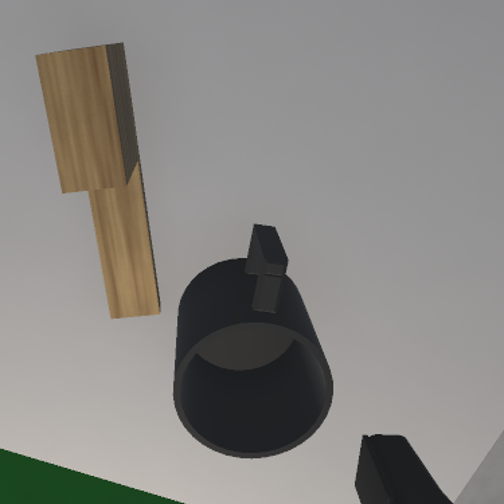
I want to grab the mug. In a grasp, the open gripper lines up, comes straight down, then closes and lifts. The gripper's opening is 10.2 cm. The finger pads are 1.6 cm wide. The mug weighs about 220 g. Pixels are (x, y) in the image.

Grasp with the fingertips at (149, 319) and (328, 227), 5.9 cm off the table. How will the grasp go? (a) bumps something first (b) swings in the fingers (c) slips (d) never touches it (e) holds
e
